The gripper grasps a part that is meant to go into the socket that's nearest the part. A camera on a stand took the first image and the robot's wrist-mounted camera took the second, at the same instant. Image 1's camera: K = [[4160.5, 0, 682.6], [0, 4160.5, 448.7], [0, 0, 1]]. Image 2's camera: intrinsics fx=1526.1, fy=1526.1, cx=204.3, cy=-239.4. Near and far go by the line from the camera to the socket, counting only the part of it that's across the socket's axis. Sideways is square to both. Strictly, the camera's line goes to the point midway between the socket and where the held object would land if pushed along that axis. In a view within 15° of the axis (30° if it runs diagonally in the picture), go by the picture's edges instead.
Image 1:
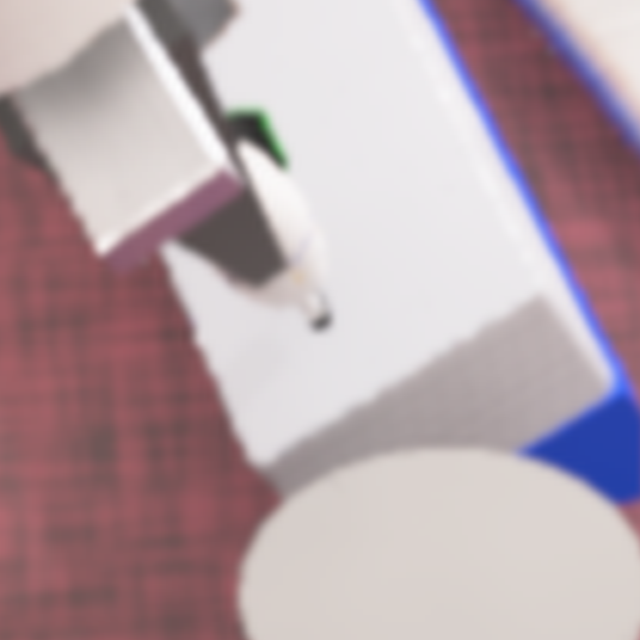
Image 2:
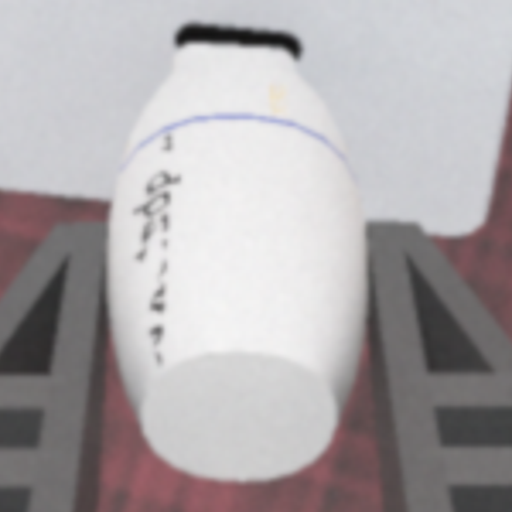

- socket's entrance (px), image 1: [315, 308]
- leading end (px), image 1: [309, 299]
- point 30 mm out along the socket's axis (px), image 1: [210, 178]
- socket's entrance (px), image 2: [238, 44]
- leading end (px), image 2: [234, 59]
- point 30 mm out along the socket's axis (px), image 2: [206, 365]
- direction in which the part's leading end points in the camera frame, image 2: [0.01, -0.45, 0.89]
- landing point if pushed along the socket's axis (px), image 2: [236, 44]
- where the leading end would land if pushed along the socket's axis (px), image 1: [315, 307]
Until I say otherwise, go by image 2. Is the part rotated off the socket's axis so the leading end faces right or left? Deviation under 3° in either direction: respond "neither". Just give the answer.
left
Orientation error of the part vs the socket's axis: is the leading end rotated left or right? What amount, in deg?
left, 4°
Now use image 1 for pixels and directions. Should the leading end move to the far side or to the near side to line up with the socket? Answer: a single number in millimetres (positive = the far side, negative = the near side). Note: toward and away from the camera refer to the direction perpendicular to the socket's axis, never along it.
-0.1
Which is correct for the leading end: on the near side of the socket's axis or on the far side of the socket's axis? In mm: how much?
far side, 0.1 mm
